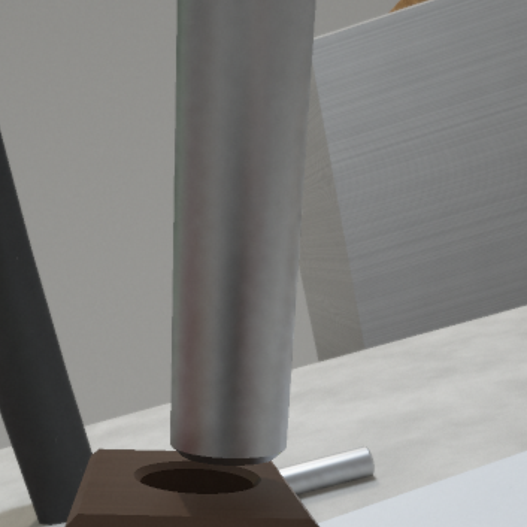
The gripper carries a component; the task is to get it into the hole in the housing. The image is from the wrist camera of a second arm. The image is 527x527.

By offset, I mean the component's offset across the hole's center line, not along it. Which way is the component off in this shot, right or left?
It's off to the right.
